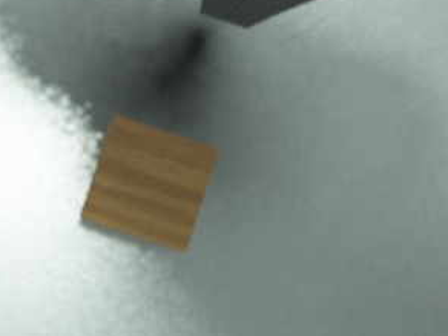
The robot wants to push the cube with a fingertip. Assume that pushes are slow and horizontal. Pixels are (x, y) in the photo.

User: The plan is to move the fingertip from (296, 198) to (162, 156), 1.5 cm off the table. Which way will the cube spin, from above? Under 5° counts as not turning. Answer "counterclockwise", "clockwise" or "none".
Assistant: counterclockwise
